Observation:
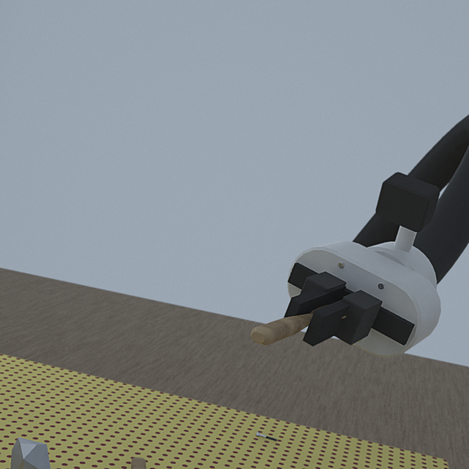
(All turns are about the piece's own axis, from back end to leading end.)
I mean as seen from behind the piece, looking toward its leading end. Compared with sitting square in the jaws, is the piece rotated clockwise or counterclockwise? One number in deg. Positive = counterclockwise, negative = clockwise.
-14
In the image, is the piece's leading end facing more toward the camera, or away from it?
Toward
